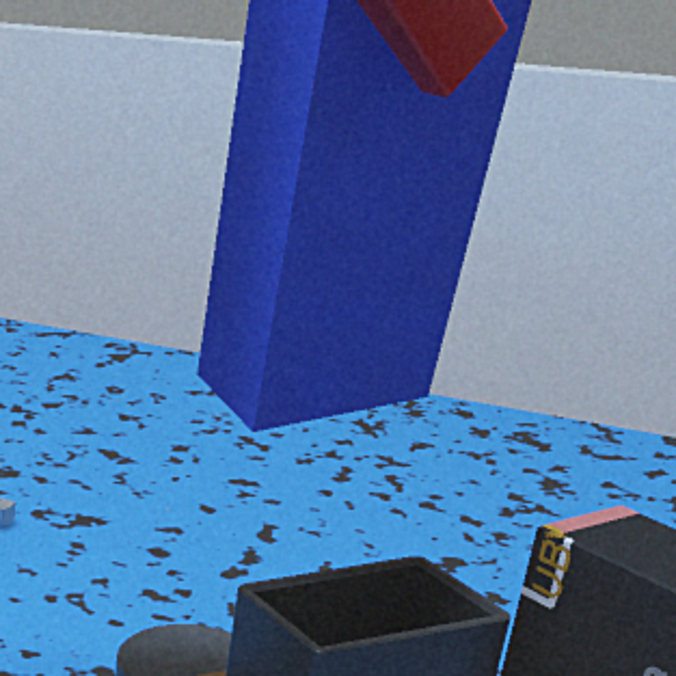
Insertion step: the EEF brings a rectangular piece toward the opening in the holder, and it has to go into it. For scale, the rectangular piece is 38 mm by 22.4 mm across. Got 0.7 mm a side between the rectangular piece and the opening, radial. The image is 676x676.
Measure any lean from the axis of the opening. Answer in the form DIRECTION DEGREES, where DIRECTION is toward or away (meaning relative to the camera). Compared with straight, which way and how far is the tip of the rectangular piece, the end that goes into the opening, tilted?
away 11
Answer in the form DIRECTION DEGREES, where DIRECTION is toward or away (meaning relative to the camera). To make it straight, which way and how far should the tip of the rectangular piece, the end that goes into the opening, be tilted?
toward 11
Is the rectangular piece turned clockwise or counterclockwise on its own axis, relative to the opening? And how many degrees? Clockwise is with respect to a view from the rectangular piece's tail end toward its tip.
clockwise, 1 deg
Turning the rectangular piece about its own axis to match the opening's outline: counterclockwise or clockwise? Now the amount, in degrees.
counterclockwise, 1 deg
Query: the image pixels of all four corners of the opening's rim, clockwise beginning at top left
(253, 588), (418, 560), (495, 612), (321, 643)
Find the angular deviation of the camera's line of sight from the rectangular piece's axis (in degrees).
61 deg
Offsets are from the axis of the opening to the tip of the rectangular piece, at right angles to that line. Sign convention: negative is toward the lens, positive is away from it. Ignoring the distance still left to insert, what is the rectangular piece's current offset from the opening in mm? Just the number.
14
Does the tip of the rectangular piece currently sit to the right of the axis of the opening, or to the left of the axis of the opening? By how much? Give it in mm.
left, 18 mm
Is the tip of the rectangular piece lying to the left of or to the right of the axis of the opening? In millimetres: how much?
left, 18 mm
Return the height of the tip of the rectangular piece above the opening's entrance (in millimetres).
37 mm
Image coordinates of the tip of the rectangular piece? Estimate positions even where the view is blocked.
(311, 385)
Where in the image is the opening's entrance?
(372, 600)
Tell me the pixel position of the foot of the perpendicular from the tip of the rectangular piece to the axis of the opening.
(407, 420)
